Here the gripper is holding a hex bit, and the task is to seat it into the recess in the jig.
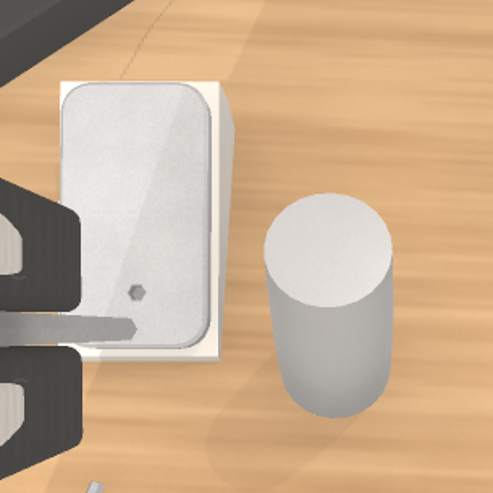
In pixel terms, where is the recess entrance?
(136, 292)
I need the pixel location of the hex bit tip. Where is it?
(125, 329)
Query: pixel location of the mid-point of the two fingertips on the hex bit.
(12, 329)
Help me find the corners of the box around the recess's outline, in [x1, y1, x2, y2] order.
[128, 285, 144, 300]
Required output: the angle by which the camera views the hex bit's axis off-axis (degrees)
15
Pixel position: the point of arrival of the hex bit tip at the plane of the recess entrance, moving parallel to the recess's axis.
(218, 347)
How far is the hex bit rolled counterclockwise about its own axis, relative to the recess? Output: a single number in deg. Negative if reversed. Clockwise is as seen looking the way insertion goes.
0
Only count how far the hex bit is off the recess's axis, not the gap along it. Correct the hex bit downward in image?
No
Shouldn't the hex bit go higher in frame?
Yes
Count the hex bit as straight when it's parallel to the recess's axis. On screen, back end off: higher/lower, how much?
Lower, 3°
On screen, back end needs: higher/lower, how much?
Higher, 3°
